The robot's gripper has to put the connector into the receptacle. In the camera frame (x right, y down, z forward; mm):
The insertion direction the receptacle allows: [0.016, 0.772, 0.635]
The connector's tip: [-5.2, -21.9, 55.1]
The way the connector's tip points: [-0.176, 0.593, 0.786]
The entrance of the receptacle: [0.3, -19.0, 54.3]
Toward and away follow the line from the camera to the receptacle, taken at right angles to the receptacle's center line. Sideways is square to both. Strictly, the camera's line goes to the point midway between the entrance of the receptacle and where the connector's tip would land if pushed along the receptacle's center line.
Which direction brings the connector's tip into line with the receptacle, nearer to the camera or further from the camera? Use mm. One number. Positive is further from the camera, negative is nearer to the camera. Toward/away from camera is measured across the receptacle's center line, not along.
-2.7

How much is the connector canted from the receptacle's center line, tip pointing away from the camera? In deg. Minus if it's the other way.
14

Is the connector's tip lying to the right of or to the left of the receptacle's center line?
left

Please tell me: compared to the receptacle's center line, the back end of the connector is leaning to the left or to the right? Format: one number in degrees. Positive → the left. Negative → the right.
-10
